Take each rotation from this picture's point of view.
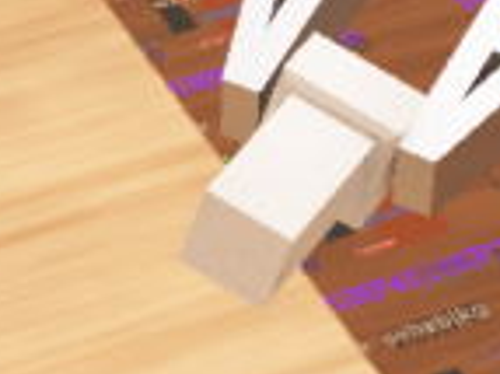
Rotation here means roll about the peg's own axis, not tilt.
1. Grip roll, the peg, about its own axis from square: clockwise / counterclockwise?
clockwise
